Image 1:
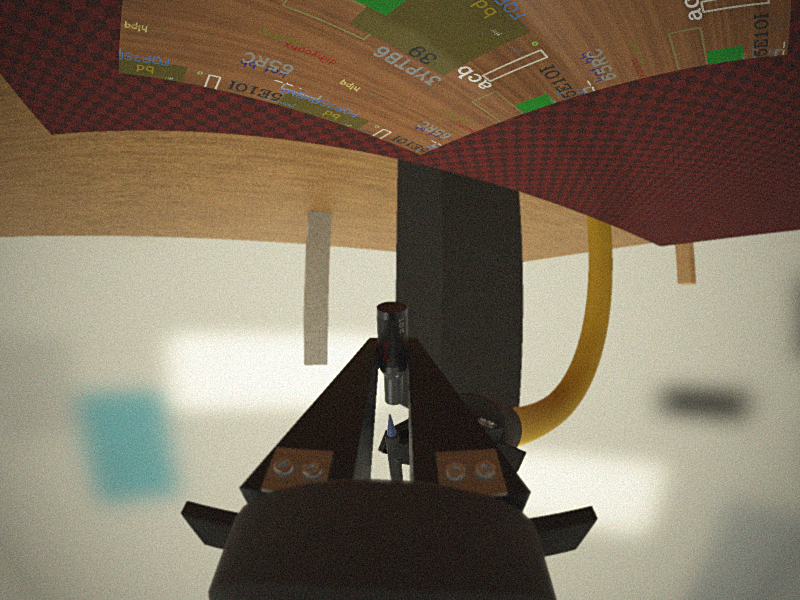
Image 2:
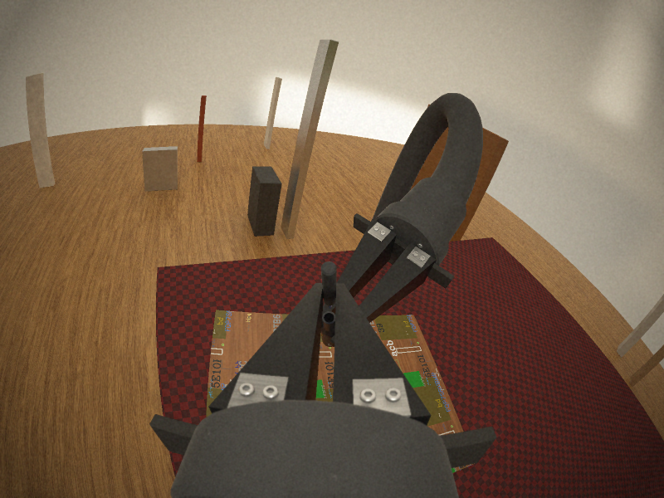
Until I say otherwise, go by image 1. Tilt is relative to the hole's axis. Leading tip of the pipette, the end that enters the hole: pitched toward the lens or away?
Toward the lens

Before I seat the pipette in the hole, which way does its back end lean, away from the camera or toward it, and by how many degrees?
Away from the camera, by 3 degrees.

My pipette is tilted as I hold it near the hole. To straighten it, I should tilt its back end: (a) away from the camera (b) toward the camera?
b

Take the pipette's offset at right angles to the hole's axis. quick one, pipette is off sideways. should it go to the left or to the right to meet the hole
to the right

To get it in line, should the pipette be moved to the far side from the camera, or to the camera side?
To the far side from the camera, 4 mm.

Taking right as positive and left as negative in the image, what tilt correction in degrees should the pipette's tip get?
3°

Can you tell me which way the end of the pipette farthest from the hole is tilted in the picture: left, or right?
Right

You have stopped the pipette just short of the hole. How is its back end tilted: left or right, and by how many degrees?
Right, 3°
